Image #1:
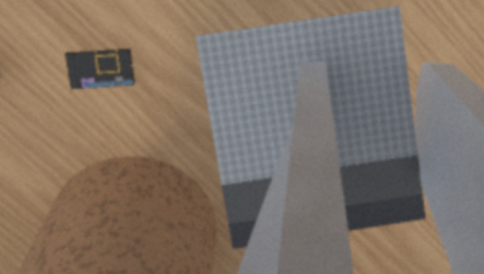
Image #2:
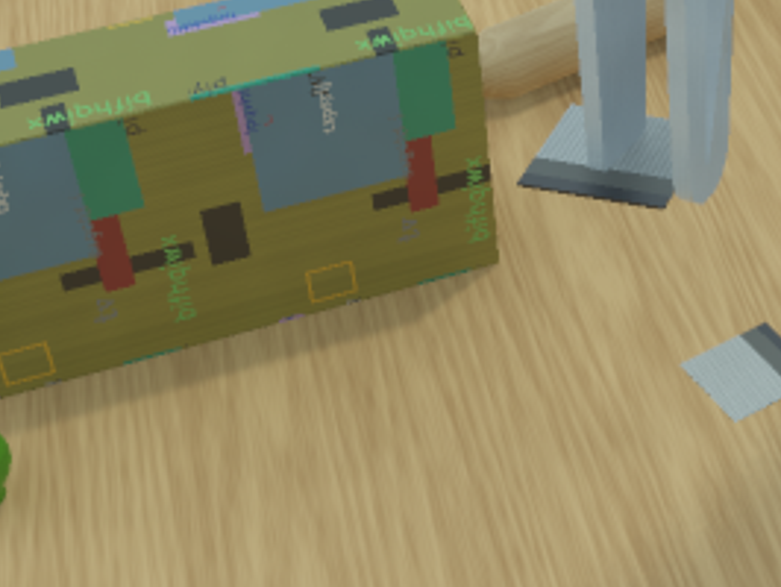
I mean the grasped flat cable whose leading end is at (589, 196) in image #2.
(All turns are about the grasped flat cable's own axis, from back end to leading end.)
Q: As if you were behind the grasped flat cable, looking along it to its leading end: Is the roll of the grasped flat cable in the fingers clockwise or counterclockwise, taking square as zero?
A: counterclockwise

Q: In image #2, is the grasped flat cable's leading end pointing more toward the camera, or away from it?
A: toward

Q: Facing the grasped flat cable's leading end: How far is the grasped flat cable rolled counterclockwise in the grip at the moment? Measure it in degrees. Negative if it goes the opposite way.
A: -2

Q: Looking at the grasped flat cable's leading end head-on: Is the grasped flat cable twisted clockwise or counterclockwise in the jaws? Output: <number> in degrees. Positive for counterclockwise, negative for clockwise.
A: -2
